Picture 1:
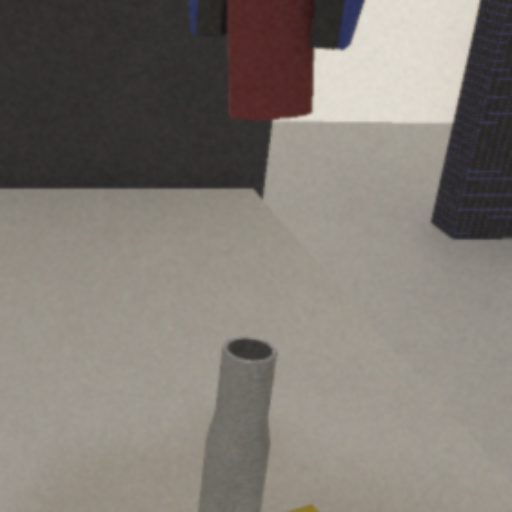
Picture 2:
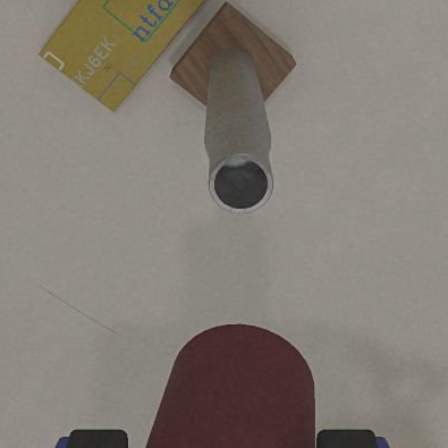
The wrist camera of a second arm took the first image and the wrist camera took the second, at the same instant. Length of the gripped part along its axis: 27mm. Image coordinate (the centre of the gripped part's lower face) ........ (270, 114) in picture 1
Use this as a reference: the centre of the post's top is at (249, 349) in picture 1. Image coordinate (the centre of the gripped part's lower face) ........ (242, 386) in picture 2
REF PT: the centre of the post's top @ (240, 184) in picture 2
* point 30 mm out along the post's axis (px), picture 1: (262, 248)
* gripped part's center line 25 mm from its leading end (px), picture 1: (271, 2)
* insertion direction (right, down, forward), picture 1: [-0.05, 0.88, 0.48]
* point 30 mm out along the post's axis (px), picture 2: (245, 245)
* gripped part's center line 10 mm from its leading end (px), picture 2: (233, 437)
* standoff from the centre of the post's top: 65.4 mm
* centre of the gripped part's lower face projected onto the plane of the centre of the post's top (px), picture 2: (233, 195)
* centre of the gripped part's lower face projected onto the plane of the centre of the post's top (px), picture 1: (241, 352)

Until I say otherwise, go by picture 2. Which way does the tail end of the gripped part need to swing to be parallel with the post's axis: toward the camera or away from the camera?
away

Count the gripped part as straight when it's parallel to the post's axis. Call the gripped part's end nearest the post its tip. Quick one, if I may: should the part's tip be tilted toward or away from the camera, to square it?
Toward

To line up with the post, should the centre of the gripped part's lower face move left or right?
right

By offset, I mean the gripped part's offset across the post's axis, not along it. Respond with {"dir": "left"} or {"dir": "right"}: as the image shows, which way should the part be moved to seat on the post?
{"dir": "right"}

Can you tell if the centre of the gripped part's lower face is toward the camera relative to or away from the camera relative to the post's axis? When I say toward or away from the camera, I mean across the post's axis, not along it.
away

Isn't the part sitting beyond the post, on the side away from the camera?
Yes

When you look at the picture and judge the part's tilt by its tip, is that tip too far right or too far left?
The tip is too far right.

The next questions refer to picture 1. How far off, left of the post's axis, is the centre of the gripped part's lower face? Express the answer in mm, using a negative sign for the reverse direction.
+2.2

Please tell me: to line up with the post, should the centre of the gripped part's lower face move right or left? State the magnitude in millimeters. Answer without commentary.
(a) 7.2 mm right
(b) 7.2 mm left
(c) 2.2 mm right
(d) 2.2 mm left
c
